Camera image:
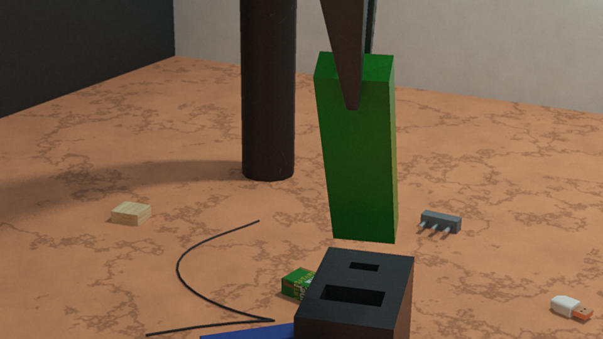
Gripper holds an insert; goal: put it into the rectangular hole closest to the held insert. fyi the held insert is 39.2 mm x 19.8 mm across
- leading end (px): (366, 228)
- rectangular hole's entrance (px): (352, 295)
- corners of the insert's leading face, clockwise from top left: (338, 213), (398, 219), (394, 244), (333, 238)
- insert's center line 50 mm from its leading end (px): (362, 178)
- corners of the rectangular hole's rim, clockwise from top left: (325, 284), (385, 291), (380, 307), (318, 299)
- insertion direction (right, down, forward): [-0.01, 0.94, 0.35]
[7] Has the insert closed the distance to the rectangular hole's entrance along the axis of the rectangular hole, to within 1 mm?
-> no
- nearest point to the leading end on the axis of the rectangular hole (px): (355, 229)
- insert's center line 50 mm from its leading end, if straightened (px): (369, 154)
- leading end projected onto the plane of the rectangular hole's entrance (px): (363, 294)
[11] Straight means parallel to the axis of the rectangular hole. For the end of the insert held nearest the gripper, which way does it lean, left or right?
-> left
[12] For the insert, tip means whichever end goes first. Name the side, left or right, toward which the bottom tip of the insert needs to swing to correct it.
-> left
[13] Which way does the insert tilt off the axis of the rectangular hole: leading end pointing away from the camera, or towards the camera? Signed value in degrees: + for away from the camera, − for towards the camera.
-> +30
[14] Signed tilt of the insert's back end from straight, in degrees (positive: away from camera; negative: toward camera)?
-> -30°
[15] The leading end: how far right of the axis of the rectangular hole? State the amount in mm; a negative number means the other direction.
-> +6.9
